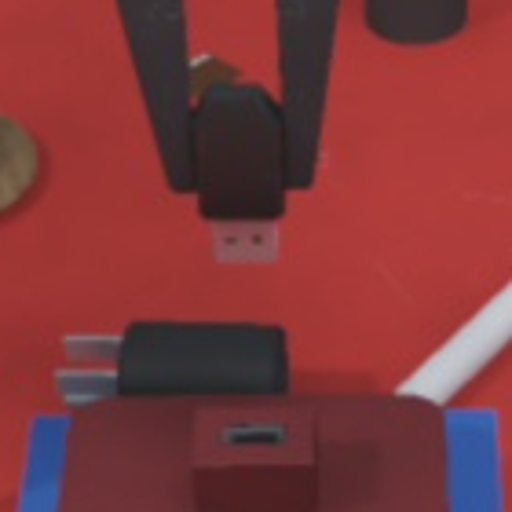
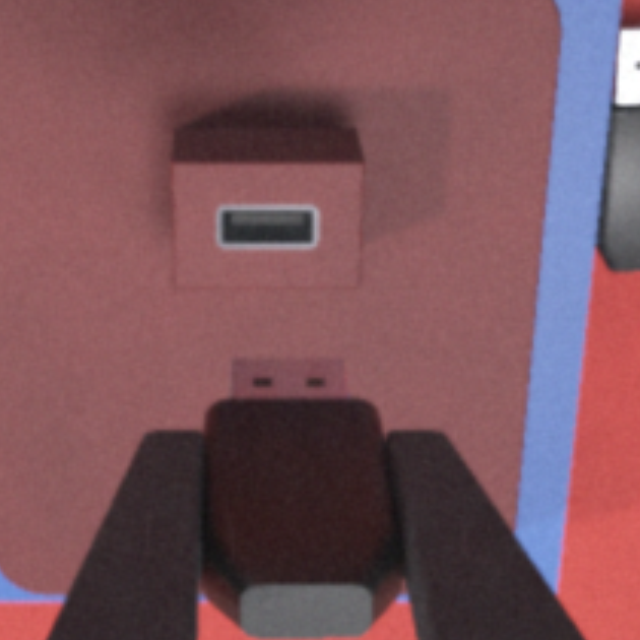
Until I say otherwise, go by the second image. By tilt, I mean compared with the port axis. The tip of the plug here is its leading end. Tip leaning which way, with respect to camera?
Toward the camera.
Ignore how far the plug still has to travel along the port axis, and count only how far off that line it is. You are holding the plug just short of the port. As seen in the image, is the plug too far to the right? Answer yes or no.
Yes
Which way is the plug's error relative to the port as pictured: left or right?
Right
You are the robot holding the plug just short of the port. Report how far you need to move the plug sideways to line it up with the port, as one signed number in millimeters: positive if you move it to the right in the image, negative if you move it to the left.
-0.8 mm
